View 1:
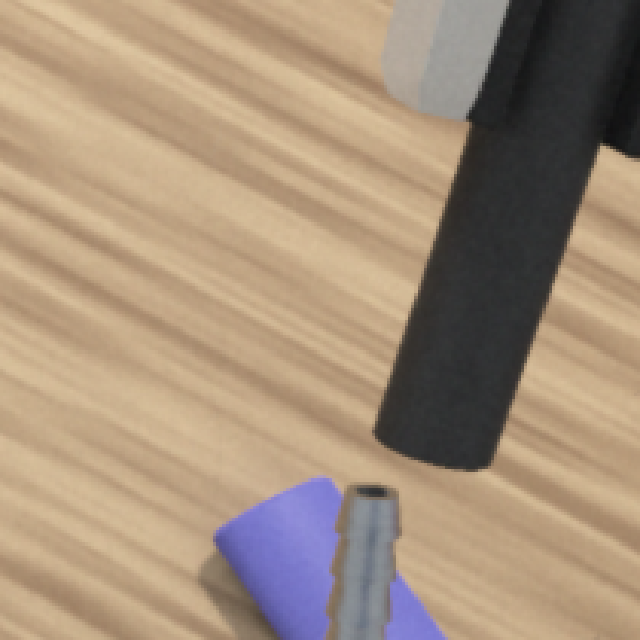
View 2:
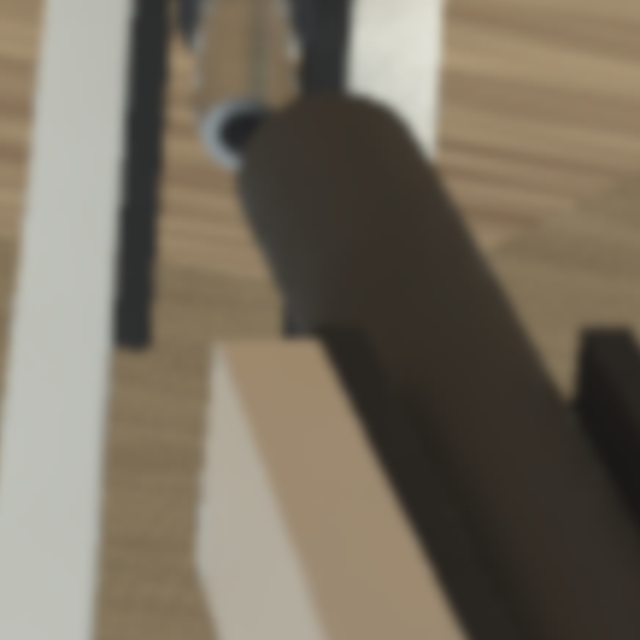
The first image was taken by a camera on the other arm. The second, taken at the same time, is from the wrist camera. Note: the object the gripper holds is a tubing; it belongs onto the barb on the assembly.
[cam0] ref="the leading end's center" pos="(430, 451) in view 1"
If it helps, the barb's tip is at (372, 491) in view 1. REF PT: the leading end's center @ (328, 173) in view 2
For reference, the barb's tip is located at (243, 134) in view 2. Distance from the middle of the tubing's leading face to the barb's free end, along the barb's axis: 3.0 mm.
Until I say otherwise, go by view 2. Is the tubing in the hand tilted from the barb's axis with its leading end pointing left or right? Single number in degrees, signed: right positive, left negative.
-12
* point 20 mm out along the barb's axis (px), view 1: (404, 209)
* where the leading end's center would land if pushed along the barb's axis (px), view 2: (327, 143)

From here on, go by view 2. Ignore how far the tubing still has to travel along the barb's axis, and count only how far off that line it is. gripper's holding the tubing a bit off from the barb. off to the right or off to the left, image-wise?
to the right
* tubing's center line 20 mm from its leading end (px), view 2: (440, 393)
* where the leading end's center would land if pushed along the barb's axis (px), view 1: (425, 491)
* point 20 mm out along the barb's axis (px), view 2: (241, 348)
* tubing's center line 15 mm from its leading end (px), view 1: (499, 243)

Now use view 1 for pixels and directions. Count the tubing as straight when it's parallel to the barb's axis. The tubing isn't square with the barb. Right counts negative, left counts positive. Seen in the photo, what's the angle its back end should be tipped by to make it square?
11°

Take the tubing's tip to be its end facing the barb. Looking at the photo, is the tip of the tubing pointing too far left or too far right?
It's pointing too far left.
